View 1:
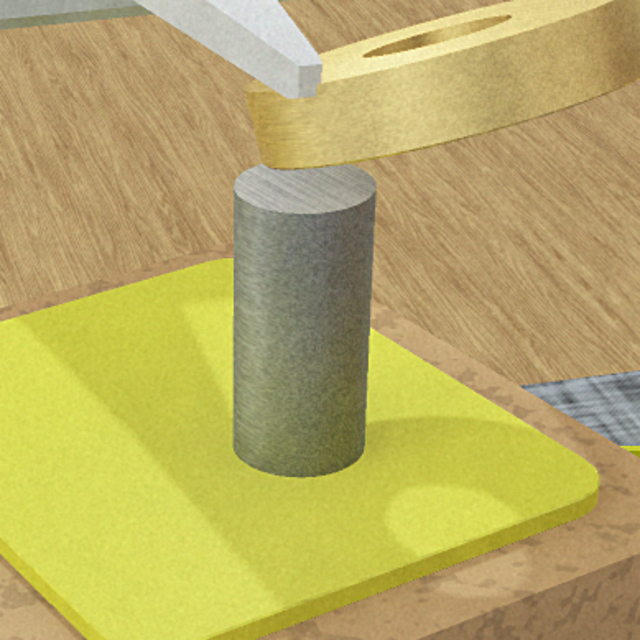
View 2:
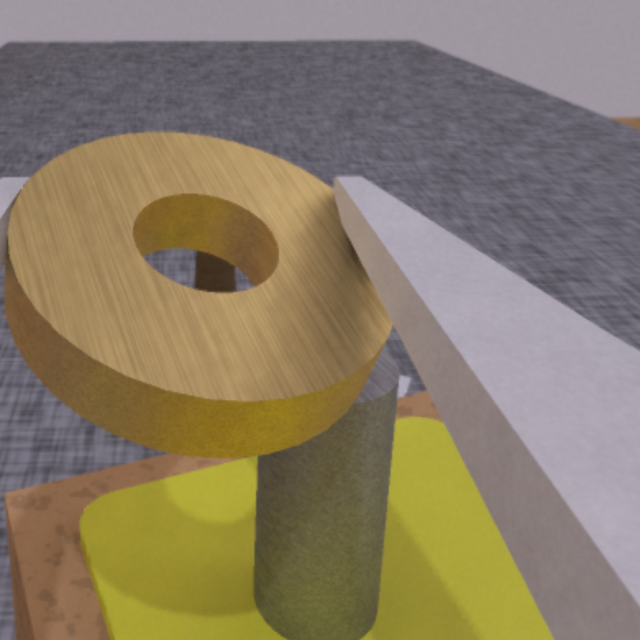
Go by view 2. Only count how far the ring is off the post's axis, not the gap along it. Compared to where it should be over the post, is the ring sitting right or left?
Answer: left

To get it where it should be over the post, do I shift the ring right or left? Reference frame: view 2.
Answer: right

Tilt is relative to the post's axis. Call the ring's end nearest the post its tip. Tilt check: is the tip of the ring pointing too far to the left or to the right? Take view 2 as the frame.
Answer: left

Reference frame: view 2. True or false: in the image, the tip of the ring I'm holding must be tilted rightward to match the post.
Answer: True

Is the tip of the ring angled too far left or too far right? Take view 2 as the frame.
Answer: Too far left

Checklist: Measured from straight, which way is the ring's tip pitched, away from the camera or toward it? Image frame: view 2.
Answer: The tip is pitched 17° away from the camera.

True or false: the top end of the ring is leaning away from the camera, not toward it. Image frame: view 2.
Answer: False
